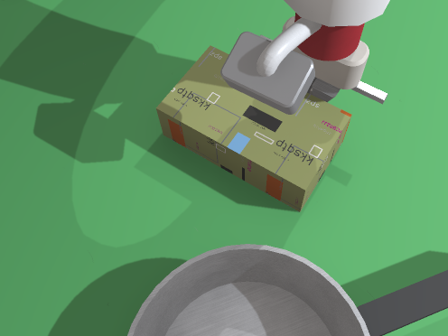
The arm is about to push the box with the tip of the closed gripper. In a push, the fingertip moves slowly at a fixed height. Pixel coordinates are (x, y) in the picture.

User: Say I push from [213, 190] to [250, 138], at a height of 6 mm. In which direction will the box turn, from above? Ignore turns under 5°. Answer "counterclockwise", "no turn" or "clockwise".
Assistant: no turn
